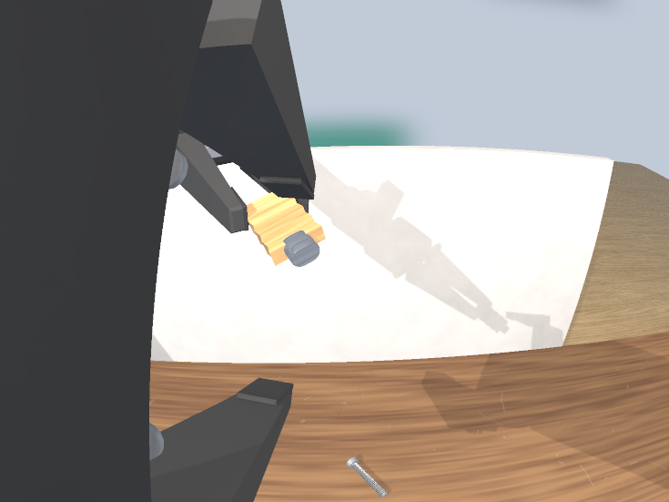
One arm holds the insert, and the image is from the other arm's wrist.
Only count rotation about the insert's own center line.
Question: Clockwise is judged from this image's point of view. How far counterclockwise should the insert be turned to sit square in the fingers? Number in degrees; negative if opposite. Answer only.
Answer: -17
